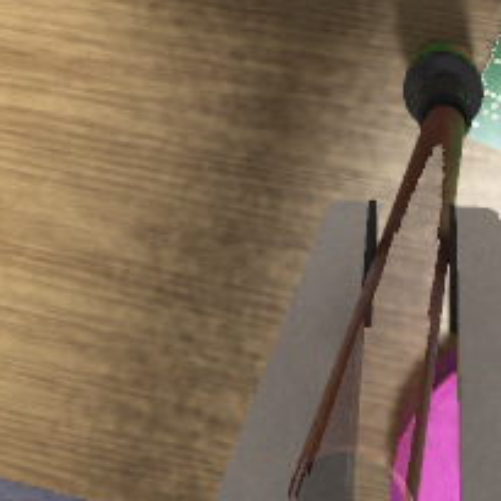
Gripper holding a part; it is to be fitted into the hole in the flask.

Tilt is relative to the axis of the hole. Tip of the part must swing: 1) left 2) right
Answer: 1
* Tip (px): x=444, y=125
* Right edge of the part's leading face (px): x=464, y=126
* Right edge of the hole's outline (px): x=466, y=119
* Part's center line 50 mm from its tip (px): x=428, y=189
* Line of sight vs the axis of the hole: 12°
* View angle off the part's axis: 13°
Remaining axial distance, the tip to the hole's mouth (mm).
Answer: Hard to tell from nearly end-on: about 0 to 13 mm. A side view would help.
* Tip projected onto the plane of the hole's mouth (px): x=444, y=119
